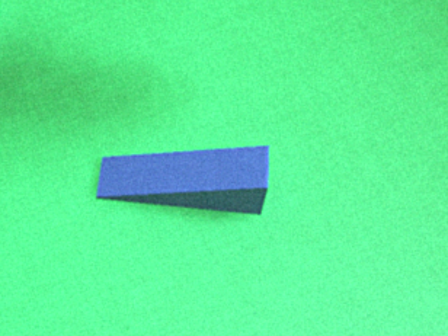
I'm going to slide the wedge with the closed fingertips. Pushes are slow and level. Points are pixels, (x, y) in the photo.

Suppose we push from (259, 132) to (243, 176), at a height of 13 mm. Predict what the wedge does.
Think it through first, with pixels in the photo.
In the photo, it goes mostly down.
The center of mass is at (204, 179).
The push's line passes right of the center of mass.
Pushing down, right of the center of mass, turns it clockwise.
Answer: It slides, and turns clockwise by about 20° (seen from above).
